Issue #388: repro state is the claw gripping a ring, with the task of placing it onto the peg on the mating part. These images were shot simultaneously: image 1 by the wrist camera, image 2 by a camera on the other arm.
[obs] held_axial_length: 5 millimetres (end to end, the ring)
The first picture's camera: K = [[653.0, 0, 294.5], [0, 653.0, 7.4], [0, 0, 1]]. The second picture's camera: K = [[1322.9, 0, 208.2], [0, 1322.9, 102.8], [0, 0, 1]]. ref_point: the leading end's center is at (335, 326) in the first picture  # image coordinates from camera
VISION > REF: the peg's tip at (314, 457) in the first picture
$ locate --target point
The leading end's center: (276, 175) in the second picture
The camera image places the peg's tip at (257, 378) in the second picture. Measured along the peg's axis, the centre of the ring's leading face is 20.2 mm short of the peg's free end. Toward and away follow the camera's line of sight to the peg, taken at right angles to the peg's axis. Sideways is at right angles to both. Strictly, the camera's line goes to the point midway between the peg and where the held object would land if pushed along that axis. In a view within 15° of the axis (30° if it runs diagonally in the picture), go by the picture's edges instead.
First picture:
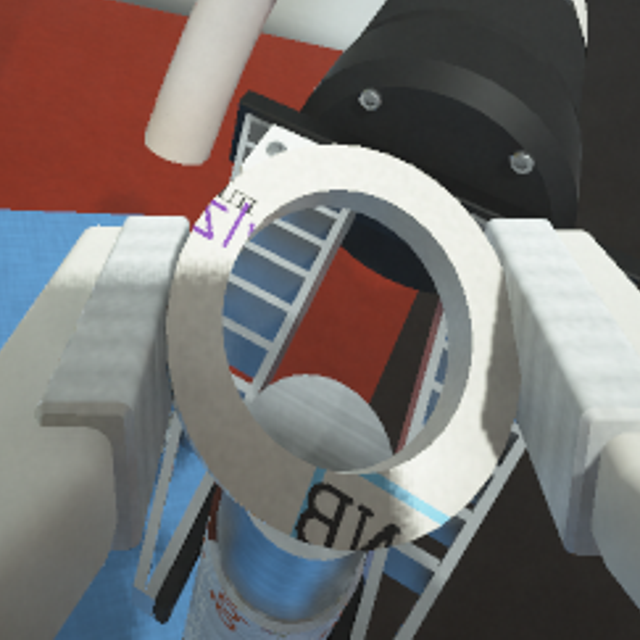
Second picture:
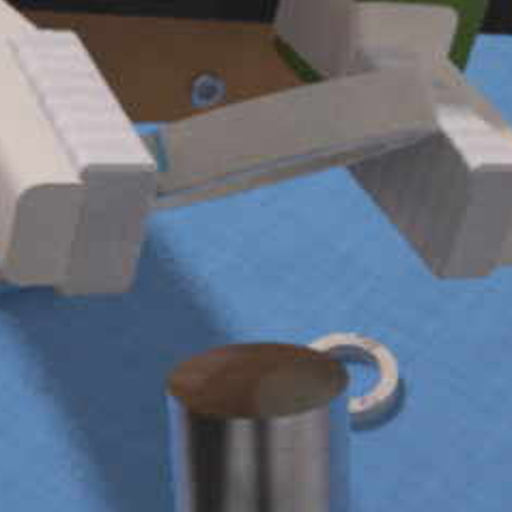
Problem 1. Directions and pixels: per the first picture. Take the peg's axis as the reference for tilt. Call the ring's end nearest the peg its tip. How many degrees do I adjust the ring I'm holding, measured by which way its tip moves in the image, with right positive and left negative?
11°
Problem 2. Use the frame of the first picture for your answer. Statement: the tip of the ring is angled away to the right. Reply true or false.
false
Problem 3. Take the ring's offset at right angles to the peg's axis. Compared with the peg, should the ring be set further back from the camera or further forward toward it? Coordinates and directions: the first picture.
Further forward
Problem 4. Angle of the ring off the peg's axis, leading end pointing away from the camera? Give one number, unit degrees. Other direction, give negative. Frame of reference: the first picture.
20
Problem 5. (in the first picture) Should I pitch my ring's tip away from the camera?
No.
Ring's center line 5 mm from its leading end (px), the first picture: (349, 317)
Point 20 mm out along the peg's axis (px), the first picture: (354, 353)
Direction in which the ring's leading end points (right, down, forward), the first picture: [-0.19, 0.55, 0.82]
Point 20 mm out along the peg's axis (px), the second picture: (248, 174)
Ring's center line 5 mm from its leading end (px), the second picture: (262, 121)
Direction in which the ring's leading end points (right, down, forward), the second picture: [0.25, 0.96, -0.12]
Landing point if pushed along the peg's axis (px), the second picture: (284, 383)
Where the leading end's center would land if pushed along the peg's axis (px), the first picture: (298, 432)
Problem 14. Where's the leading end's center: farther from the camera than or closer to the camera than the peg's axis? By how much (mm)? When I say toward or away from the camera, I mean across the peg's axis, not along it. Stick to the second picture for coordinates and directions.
Closer, 1.3 mm
